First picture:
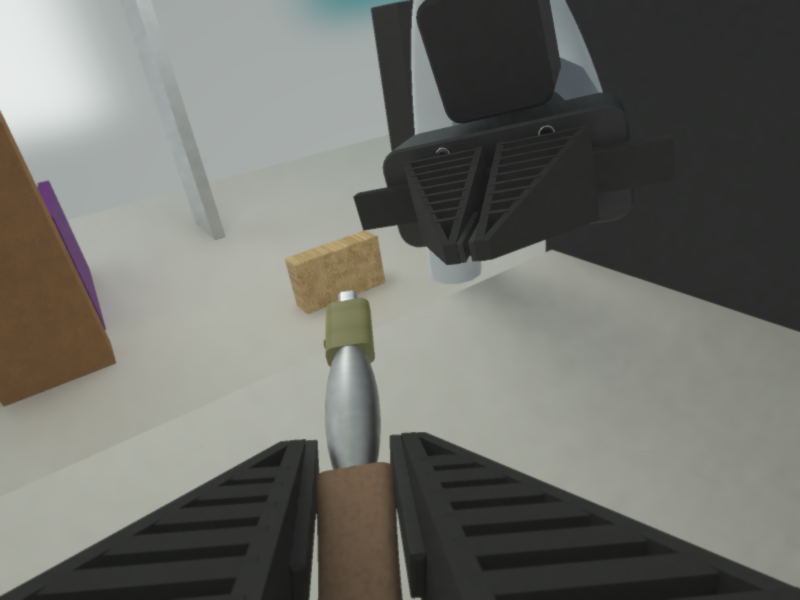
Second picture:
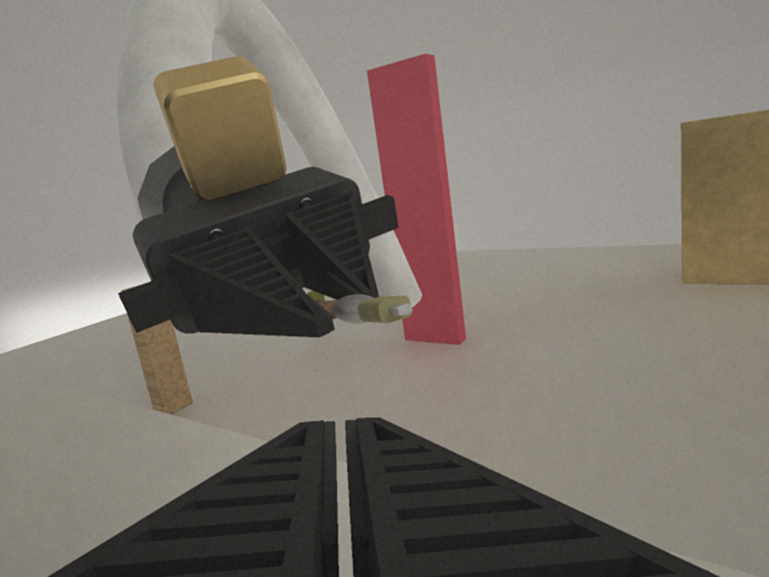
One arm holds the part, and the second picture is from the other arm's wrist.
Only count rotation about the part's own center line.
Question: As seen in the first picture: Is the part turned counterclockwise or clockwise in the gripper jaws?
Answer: counterclockwise

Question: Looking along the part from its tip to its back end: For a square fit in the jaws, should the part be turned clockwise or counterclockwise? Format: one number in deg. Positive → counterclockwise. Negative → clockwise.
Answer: 9
